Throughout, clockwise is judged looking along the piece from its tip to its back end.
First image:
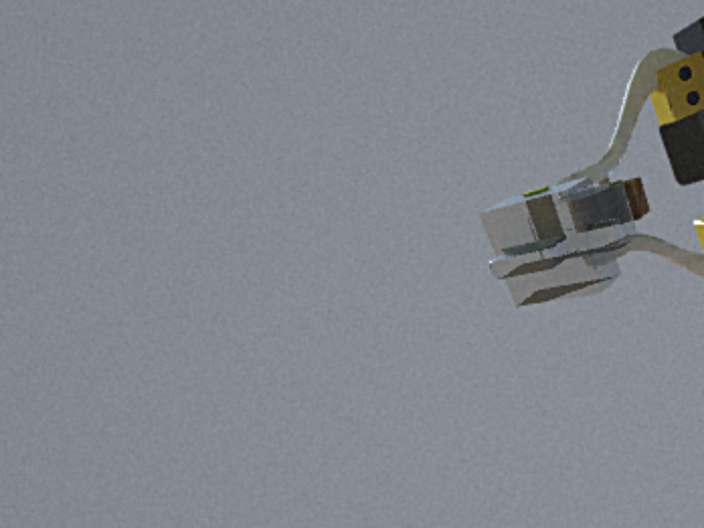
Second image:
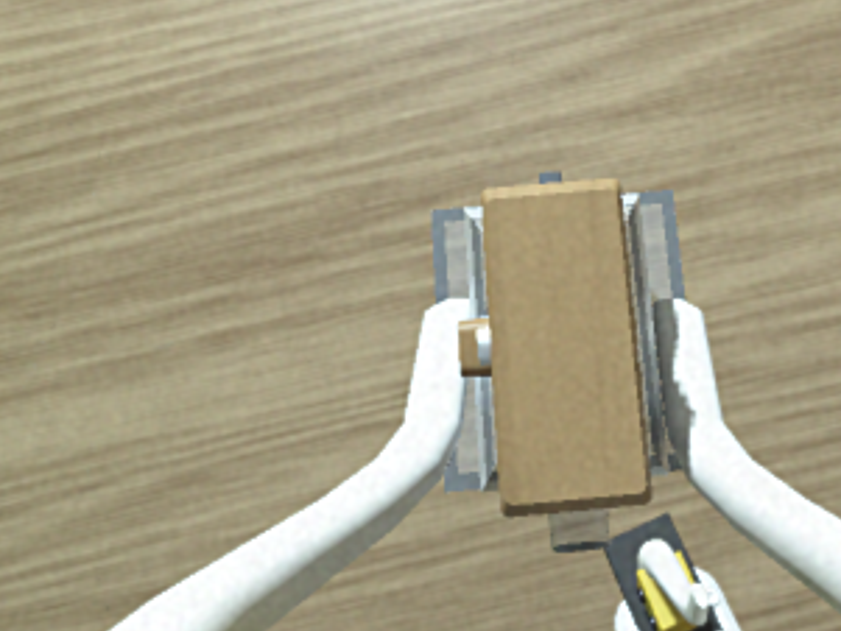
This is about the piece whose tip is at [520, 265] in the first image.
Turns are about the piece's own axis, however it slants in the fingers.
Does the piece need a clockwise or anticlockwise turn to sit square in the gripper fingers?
anticlockwise
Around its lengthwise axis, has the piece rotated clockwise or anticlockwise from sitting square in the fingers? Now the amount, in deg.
clockwise, 4.9°
